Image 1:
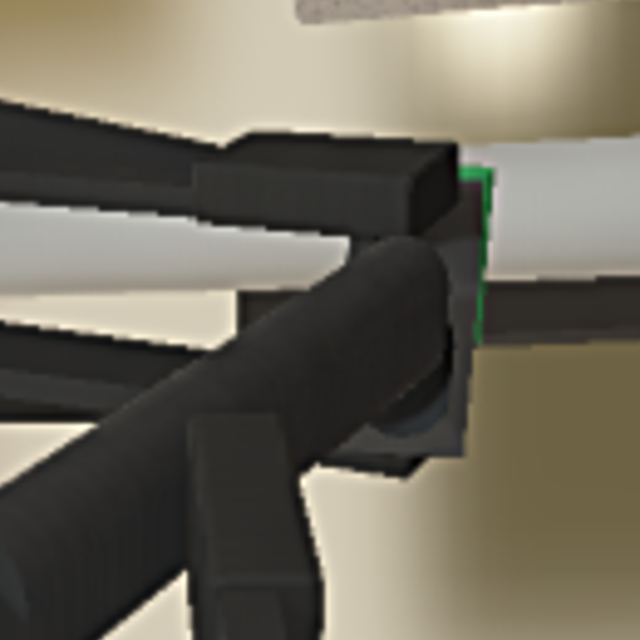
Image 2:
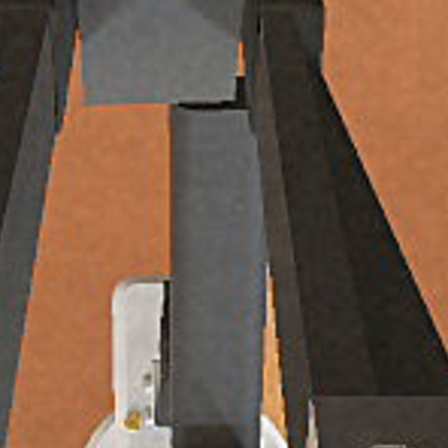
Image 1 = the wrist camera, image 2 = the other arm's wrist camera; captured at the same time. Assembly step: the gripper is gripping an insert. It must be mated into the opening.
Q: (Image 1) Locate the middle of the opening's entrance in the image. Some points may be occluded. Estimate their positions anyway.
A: (404, 368)
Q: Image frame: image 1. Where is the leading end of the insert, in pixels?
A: (404, 309)
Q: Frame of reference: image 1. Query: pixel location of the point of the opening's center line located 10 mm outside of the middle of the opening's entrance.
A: (399, 401)
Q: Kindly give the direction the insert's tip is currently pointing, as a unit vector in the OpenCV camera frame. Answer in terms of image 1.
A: [0.55, -0.39, 0.74]
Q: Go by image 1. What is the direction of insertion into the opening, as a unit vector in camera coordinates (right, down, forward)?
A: [0.20, -0.45, 0.87]
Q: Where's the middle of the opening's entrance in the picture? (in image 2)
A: (156, 62)
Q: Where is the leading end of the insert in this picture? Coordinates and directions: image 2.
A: (222, 93)
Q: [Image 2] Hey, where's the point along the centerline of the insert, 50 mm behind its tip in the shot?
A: (217, 335)
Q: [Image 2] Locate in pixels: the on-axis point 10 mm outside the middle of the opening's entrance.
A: (156, 102)
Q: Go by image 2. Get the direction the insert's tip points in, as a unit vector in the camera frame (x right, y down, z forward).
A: [0.00, -0.91, -0.41]
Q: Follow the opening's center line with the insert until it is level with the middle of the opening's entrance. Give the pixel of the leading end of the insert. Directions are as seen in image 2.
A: (224, 61)
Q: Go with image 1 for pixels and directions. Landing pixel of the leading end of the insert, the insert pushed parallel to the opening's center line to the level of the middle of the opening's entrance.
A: (407, 285)
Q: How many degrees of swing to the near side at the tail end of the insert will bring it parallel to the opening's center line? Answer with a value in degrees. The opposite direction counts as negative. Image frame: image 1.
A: 1
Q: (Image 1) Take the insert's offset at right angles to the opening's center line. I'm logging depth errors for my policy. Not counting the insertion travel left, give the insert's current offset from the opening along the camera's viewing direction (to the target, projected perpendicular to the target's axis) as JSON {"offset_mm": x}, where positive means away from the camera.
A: {"offset_mm": -10.6}
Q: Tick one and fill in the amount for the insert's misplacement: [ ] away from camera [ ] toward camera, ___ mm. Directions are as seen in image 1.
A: Toward camera, 10.6 mm
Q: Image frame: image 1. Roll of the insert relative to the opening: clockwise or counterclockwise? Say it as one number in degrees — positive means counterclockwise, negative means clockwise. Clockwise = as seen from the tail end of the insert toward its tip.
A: 0
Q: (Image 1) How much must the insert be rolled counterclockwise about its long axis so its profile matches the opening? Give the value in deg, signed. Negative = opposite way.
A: 0
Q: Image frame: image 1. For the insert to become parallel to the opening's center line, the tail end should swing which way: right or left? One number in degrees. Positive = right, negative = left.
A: 22
